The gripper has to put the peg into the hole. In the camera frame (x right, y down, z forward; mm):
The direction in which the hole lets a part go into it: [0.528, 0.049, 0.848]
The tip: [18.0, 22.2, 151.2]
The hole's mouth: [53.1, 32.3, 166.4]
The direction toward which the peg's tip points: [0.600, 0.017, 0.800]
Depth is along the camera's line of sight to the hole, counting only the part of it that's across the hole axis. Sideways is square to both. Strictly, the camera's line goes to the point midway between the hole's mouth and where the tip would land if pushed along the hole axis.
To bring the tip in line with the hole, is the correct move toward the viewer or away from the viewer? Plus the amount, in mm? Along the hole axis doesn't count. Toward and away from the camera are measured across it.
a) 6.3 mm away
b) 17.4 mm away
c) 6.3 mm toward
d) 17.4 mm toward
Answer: d
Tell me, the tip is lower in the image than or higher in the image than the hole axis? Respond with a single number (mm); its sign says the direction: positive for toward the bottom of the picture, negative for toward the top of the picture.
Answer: -15.5
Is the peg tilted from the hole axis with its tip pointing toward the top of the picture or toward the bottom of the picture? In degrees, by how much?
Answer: 0°
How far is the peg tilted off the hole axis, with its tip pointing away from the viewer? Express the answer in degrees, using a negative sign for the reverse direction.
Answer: -5
